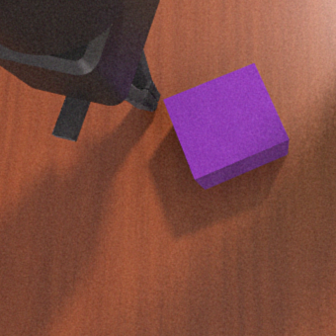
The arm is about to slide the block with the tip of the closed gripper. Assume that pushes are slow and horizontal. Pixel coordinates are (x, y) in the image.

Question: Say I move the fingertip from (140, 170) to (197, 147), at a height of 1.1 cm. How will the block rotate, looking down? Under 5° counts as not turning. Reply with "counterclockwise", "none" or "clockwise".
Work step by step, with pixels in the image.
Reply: In the image, it goes mostly right.
The center of mass is at (228, 128). Projected to the push's height, it's at (230, 132).
The push's line passes through the center of mass.
Pushing right, through the center of mass, slides it with almost no turn.
Answer: none
